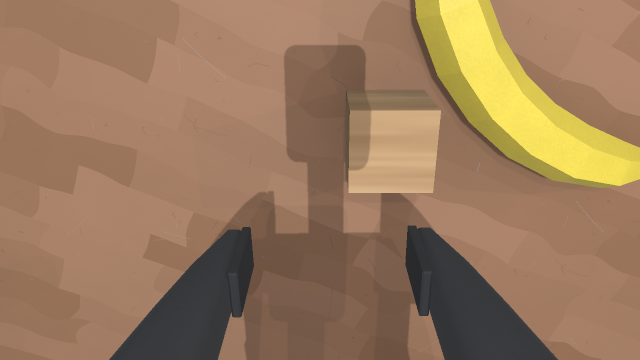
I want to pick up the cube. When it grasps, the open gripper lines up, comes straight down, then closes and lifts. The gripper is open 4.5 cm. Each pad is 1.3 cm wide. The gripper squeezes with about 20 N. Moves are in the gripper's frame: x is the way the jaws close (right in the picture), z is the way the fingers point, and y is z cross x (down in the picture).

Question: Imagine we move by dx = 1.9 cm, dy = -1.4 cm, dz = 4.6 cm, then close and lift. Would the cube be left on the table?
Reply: No

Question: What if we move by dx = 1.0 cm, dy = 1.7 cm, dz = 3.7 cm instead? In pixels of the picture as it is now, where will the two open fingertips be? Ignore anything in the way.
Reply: (295, 233) and (414, 232)

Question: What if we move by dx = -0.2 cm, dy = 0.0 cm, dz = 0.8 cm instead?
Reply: (249, 233) and (396, 232)
